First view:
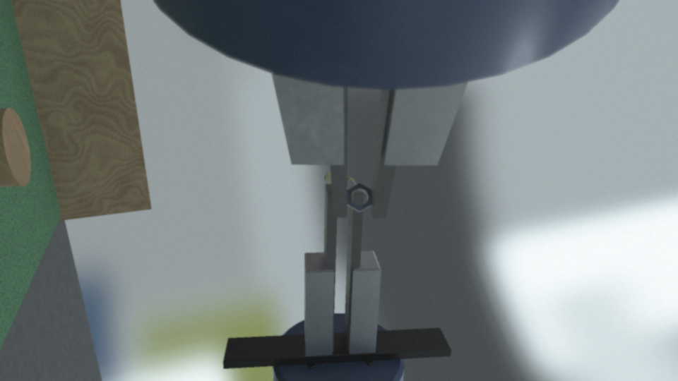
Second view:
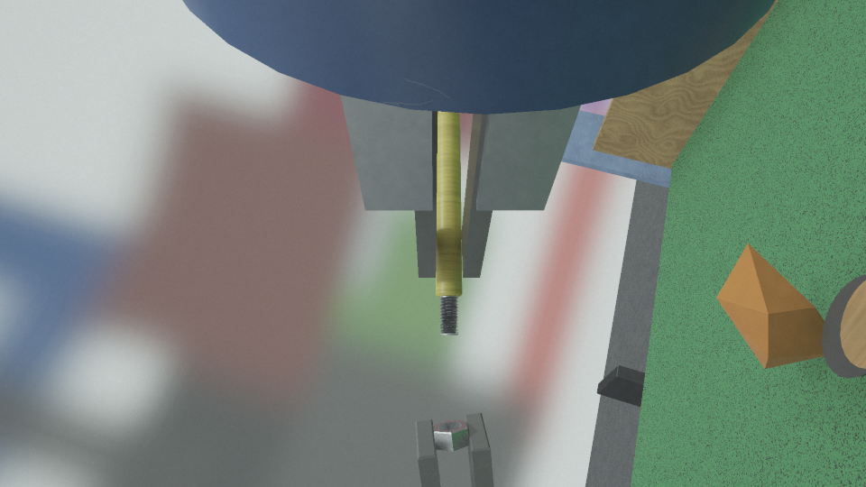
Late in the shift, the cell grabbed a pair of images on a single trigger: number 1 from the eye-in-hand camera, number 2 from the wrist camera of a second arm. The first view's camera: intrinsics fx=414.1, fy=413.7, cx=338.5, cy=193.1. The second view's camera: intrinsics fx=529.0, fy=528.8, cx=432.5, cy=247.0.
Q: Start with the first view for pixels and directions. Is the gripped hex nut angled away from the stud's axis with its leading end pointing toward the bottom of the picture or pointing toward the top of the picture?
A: Down
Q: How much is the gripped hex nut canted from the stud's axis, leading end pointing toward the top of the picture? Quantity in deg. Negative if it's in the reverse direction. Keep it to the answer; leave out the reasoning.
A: -12
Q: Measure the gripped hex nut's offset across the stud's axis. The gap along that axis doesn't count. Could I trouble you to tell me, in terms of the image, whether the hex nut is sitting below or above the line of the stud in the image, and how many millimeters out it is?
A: Below, 3.5 mm
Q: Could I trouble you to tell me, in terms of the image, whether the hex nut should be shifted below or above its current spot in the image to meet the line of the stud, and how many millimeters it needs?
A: Above, 3.5 mm
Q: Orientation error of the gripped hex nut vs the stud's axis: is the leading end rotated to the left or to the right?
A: Right
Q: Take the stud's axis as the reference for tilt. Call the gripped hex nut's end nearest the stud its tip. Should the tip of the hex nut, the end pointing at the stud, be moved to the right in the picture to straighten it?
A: No
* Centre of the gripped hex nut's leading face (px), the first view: (359, 198)
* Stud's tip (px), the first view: (350, 186)
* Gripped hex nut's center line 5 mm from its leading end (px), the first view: (359, 197)
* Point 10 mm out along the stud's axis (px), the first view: (353, 187)
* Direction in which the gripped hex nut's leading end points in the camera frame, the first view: [0.01, 0.14, 0.99]
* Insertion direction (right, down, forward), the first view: [-0.11, -0.08, 0.99]
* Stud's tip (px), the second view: (449, 335)
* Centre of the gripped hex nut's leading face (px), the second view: (450, 426)
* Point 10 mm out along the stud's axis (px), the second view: (449, 369)
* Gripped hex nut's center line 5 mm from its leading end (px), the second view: (452, 443)
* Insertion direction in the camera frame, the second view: [0.00, -0.98, 0.20]
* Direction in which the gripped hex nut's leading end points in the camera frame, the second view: [-0.12, -0.99, -0.01]
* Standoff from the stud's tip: 25.9 mm
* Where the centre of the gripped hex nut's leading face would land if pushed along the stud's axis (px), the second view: (449, 334)
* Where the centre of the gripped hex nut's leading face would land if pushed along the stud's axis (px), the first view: (350, 193)
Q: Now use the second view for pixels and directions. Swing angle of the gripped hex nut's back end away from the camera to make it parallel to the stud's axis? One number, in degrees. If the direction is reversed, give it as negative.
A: -13
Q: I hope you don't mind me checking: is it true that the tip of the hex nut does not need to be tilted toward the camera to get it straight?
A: Yes
